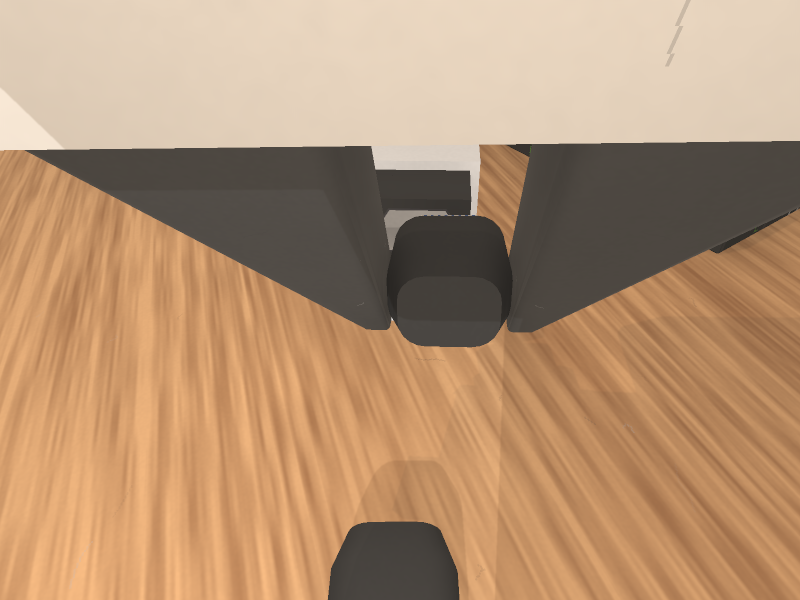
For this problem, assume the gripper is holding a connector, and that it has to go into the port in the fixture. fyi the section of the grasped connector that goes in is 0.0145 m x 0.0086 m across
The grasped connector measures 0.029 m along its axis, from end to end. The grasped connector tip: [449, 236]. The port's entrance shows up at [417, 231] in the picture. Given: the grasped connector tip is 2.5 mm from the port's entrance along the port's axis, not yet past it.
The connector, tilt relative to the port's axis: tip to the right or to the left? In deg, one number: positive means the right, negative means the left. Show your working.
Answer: Tip at [449, 236]
20 mm back along its center line: [448, 284]
If it were straight, that would be at [448, 306]
The difference has a component of 1.0 px to the left
At about 6.38 px/mm, that's 1.0 / 6.38 = 0.2 mm
Its tail end leans asin(0.2 / 20) = 1° that way, so its tip points to the right
So: 1

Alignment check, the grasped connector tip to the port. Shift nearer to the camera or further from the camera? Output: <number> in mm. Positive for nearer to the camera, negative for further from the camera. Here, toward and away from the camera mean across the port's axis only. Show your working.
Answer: Tip at [449, 236], port at [417, 231]
Gap along the axis ≈ 2.5 mm
Pushed straight in, it lands at [449, 229]
Its miss has a component of 3.4 px nearer to the camera
Scale that way ≈ 4.42 px/mm
Offset = 3.4 / 4.42 = 0.8 mm
So: -0.8

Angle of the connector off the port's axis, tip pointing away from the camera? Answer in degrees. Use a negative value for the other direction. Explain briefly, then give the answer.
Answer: Tip at [449, 236]
20 mm back along its center line: [448, 284]
If it were straight, that would be at [448, 306]
The difference has a component of 20.1 px nearer to the camera
At about 4.9 px/mm, that's 20.1 / 4.9 = 4.1 mm
Its tail end leans asin(4.1 / 20) = 12° that way, so its tip points further from the camera
So: 12

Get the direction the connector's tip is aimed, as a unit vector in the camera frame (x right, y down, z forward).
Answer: [0.08, -0.47, 0.88]

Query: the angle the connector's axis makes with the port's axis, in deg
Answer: 12
